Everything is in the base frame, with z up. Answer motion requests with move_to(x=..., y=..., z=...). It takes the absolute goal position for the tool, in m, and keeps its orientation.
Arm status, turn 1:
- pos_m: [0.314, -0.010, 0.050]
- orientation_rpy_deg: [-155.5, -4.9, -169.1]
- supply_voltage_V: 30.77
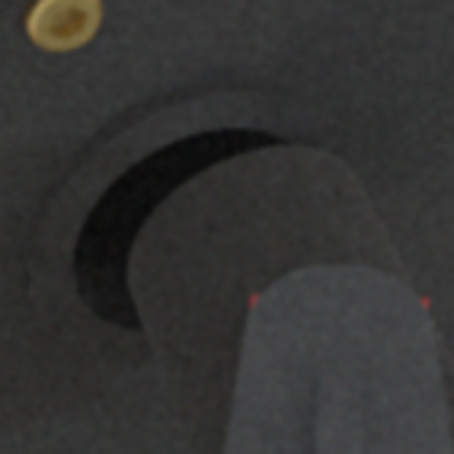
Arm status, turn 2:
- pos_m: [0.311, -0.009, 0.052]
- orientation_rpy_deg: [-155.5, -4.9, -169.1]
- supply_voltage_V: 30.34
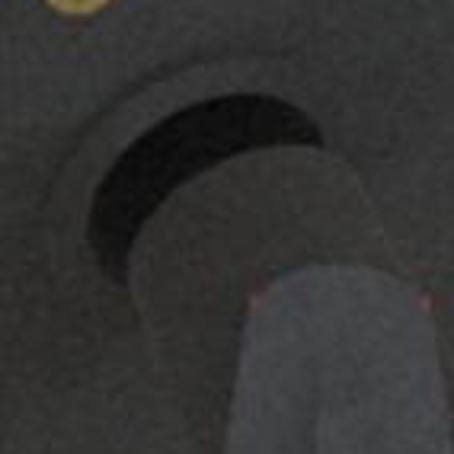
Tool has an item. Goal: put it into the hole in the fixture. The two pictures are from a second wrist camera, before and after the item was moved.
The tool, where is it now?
[0.311, -0.009, 0.052]
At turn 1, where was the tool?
[0.314, -0.010, 0.050]
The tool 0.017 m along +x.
move_to(x=0.328, y=-0.009, z=0.052)
